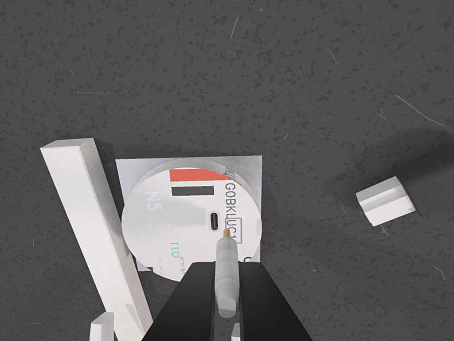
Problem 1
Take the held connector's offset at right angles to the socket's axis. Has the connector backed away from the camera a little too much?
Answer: No
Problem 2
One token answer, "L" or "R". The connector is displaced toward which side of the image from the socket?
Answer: R
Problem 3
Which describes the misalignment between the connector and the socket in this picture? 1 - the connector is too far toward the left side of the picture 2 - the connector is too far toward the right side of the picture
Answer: 2
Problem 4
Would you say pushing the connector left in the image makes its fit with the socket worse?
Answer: No
